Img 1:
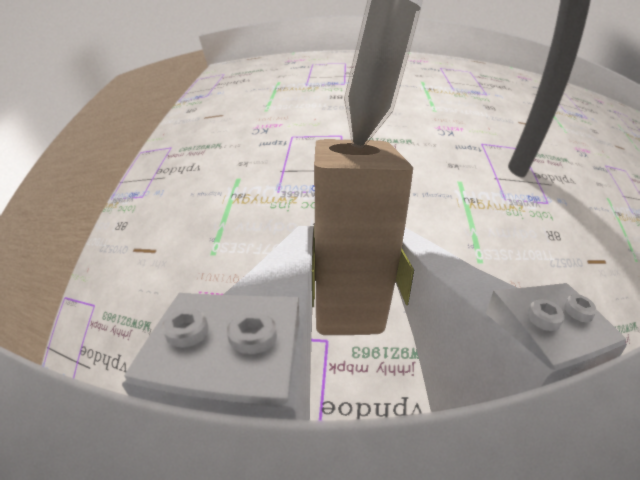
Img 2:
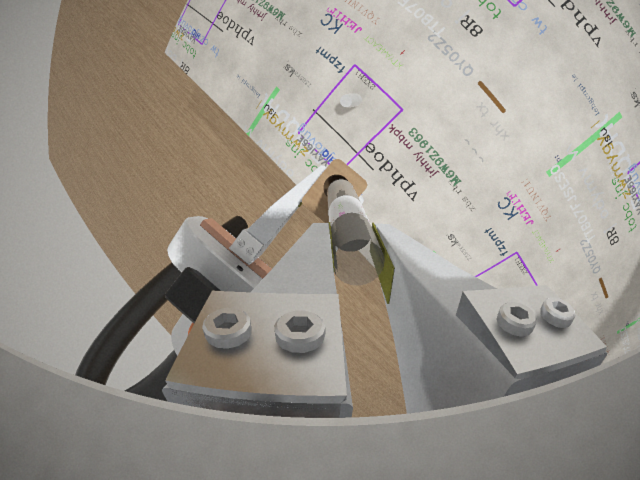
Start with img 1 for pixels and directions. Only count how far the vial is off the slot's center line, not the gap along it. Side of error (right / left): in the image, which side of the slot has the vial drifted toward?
Right
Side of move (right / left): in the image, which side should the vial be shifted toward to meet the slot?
Left
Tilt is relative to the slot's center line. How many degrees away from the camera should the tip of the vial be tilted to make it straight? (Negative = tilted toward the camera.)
-2°
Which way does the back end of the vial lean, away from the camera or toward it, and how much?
Toward the camera, 2 degrees.
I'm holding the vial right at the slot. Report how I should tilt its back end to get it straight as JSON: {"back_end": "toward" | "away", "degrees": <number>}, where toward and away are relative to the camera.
{"back_end": "away", "degrees": 2}
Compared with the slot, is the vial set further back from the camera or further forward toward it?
Further back
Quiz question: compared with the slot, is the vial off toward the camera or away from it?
Away from it
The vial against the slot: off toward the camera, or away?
away
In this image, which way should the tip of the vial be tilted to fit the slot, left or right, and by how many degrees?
Right, 12 degrees
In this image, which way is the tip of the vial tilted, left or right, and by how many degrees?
Left, 12 degrees
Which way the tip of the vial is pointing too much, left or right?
It points too much to the left.
